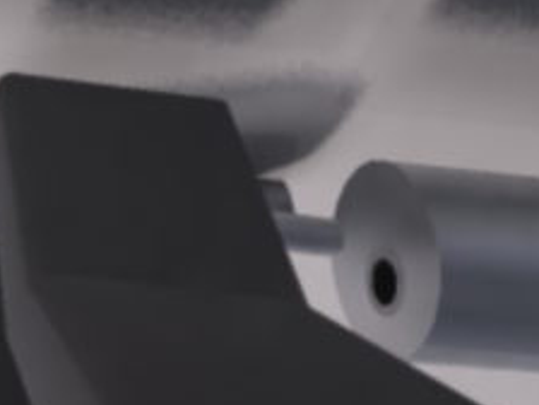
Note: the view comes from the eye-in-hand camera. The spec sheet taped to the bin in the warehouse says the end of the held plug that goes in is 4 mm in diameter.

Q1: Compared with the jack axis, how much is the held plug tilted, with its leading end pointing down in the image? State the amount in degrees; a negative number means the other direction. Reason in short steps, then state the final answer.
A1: Leading end at (338, 239)
10 mm back along its center line: (248, 226)
If it were straight, that would be at (248, 230)
The difference has a component of 4.0 px up in the image
At about 9.96 px/mm, that's 4.0 / 9.96 = 0.4 mm
Its back end leans asin(0.4 / 10) = 2° that way, so its leading end points down in the image
Final answer: 2
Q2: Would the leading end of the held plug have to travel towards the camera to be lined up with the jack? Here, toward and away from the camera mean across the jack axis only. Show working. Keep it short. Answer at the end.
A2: Leading end at (338, 239), jack at (384, 282)
Gap along the axis ≈ 3.5 mm
Pushed straight in, it lands at (369, 242)
Its miss has a component of 14.5 px away from the camera
Scale that way ≈ 5.46 px/mm
Offset = 14.5 / 5.46 = 2.7 mm
Final answer: yes
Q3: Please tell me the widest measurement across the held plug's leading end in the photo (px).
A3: 27 px
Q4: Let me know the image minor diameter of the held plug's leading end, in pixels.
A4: 14 px
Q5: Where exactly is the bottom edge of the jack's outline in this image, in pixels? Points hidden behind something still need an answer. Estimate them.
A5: (385, 306)
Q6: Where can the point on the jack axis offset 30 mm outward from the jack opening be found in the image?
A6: (102, 255)
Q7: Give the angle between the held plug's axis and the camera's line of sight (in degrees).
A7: 61°
